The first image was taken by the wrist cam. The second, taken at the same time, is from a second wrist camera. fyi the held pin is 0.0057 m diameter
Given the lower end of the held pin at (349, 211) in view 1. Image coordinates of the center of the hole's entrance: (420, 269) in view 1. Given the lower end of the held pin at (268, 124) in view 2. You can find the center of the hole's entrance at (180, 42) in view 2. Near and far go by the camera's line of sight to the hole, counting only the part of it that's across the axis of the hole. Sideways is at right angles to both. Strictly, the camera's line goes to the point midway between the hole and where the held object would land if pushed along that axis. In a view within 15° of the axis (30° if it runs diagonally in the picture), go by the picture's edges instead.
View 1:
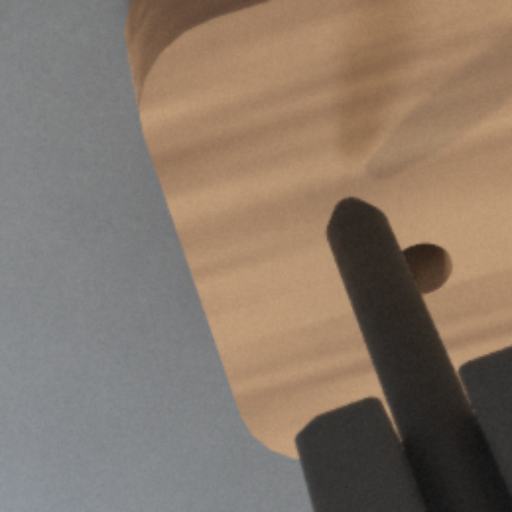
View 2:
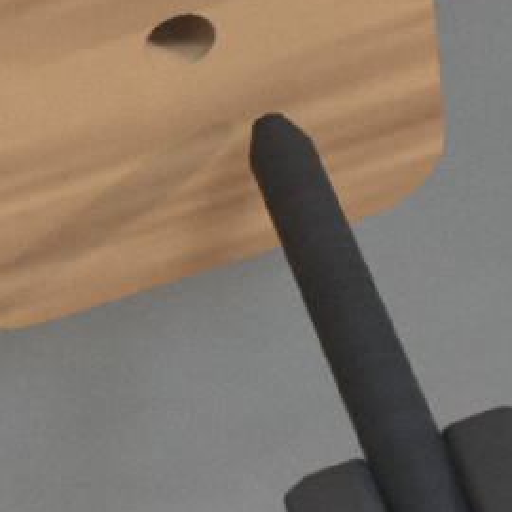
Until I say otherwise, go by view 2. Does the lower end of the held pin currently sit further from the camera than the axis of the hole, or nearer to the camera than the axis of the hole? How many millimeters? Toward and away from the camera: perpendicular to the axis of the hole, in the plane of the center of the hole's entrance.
11.1 mm further
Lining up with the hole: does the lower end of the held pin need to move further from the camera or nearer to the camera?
nearer
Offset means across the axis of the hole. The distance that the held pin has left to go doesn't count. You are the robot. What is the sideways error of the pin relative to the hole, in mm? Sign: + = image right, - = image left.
+4.4 mm
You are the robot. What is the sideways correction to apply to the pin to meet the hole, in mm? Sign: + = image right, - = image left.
-4.4 mm
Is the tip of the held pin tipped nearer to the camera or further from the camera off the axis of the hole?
nearer
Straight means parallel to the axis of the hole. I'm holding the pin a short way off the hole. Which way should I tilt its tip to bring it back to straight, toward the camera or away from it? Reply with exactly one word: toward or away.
away
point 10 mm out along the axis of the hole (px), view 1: (450, 333)
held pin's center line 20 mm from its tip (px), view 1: (402, 340)
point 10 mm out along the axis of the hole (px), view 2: (212, 129)
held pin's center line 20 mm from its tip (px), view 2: (347, 313)
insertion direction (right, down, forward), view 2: [-0.17, -0.74, 0.65]
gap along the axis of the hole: 2.5 mm
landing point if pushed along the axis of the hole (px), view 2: (260, 103)
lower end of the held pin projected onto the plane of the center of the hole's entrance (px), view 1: (343, 196)
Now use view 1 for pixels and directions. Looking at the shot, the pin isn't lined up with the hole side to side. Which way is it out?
Left
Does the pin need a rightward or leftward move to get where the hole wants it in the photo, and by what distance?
Rightward, 3.9 mm
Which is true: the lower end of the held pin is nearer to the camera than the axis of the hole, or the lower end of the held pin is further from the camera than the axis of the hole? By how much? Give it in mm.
11.3 mm nearer
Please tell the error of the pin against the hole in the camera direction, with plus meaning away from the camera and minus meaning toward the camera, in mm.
-11.3 mm
